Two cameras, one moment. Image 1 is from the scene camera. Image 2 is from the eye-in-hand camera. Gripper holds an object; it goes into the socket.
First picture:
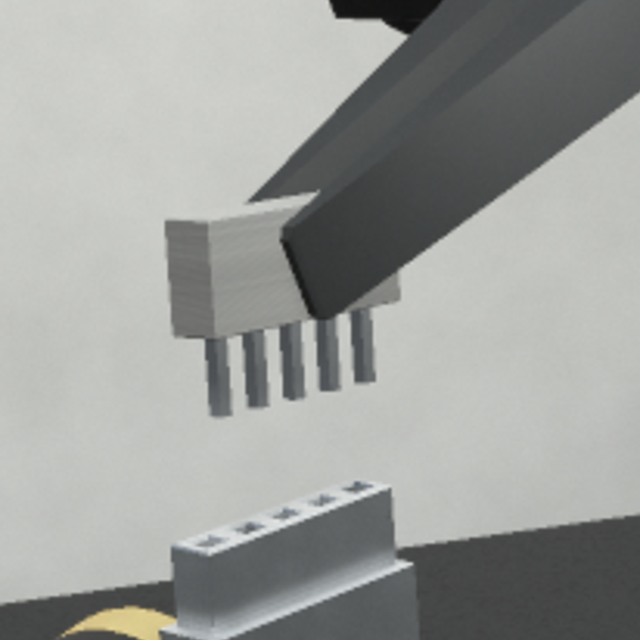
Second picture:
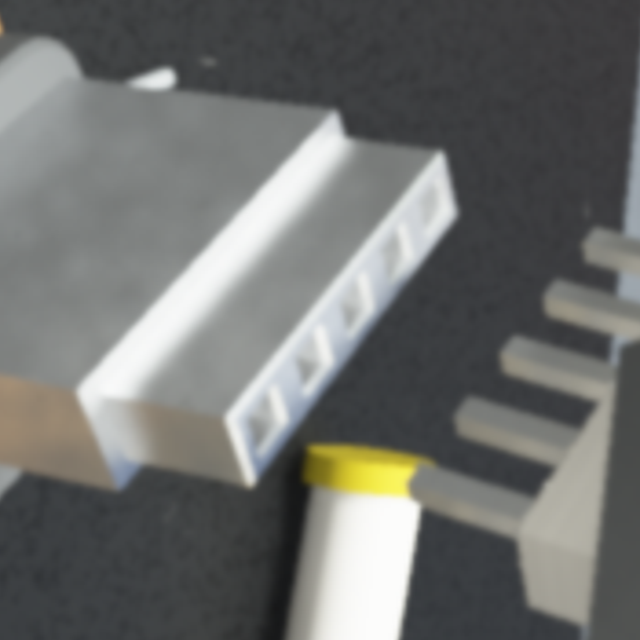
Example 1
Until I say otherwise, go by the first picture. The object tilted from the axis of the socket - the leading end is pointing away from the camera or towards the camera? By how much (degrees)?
Towards, 6°

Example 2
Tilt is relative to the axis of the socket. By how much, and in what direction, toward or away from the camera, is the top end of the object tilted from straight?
6° away from the camera

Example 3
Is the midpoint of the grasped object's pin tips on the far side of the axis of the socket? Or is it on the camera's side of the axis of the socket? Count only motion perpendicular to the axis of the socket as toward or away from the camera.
Far side

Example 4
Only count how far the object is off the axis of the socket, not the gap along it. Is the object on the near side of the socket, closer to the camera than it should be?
No

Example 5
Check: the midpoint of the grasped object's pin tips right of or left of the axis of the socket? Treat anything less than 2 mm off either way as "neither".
Right

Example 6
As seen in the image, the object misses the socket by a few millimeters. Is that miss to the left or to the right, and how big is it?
To the right, 3.1 mm

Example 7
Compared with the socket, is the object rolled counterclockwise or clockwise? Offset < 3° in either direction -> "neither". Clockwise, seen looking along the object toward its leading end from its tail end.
neither

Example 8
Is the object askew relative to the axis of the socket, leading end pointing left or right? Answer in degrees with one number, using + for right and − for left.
-1
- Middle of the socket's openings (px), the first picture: (283, 513)
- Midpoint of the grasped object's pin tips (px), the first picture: (294, 398)
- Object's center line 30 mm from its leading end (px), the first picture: (281, 203)
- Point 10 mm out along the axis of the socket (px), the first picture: (278, 451)
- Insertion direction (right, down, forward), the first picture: [0.05, 0.96, 0.28]
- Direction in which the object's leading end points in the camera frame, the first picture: [0.05, 0.98, 0.18]
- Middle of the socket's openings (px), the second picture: (357, 305)
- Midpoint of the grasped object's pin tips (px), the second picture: (509, 353)
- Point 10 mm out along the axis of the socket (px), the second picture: (451, 321)
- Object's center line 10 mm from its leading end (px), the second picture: (609, 383)
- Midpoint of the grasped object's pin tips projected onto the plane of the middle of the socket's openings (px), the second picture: (336, 323)
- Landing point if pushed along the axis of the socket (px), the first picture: (303, 508)

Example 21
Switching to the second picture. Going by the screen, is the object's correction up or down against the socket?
The correction is up on the screen.

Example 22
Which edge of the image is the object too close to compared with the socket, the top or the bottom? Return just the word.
bottom

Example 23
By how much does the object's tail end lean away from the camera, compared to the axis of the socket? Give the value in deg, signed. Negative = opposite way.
-1
